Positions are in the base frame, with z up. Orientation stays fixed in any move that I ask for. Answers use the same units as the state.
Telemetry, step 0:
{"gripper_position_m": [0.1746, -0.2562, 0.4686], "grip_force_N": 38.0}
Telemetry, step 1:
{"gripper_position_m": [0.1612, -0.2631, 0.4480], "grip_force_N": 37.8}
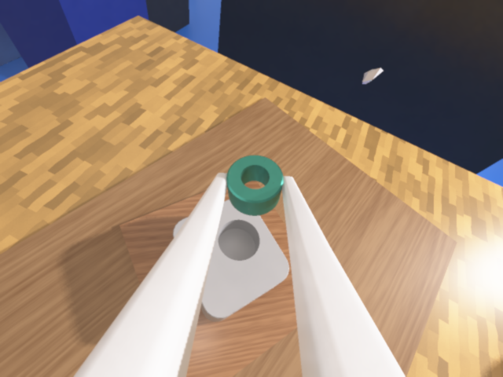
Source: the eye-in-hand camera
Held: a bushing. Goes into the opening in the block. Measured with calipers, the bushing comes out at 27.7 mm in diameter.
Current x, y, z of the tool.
[0.1612, -0.2631, 0.4480]
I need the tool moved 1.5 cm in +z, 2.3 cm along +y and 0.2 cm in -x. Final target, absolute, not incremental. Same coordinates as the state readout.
[0.1592, -0.2401, 0.4630]
